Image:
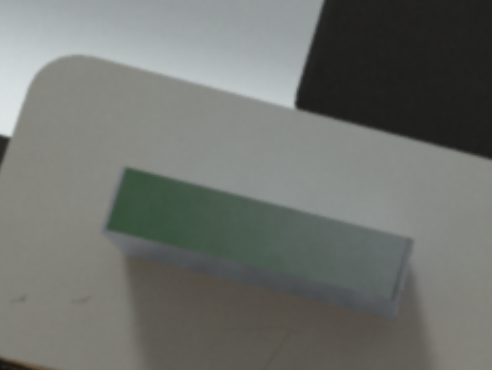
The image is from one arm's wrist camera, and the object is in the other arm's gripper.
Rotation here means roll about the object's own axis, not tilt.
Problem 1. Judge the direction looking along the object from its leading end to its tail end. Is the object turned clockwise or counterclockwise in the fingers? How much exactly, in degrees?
counterclockwise, 1°
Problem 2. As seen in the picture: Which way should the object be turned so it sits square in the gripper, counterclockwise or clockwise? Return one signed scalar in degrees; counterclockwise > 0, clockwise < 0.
-1
